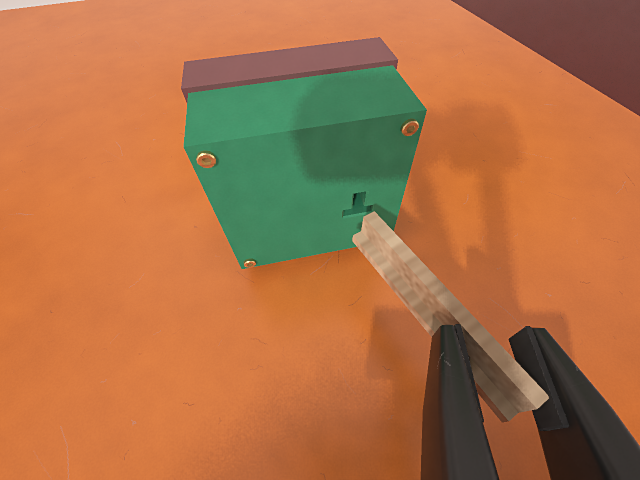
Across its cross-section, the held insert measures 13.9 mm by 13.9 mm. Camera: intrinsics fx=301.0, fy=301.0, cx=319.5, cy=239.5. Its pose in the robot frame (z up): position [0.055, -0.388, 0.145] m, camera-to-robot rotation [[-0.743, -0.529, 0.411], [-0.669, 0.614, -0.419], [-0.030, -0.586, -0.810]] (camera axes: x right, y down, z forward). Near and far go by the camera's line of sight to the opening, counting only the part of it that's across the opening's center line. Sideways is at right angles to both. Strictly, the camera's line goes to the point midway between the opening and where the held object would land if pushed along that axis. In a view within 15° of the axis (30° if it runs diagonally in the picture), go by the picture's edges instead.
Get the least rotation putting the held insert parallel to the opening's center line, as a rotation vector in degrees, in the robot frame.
[1, 1, -19]
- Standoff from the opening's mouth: 13.7 mm
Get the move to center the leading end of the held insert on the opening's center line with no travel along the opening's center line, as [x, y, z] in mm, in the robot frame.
[-0.5, -0.6, -2.4]
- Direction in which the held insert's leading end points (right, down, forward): [-0.52, -0.69, 0.50]
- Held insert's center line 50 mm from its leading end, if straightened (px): x=412, y=340
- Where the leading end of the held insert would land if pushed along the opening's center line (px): x=357, y=201
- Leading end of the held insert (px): x=367, y=224
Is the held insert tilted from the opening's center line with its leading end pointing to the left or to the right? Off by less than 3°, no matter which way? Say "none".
Left
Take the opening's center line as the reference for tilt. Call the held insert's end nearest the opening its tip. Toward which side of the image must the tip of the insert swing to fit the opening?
Right
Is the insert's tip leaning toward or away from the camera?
It's leaning toward the camera.
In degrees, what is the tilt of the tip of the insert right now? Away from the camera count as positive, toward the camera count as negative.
-8°
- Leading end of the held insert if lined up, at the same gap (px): x=368, y=227
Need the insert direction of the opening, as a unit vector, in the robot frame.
[0.81, -0.59, 0.00]
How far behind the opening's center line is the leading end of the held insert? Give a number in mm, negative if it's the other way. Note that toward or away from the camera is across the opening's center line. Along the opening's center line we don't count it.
-2.5
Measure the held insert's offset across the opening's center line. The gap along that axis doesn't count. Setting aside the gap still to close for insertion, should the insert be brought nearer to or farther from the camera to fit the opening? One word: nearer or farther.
farther
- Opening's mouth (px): x=359, y=204
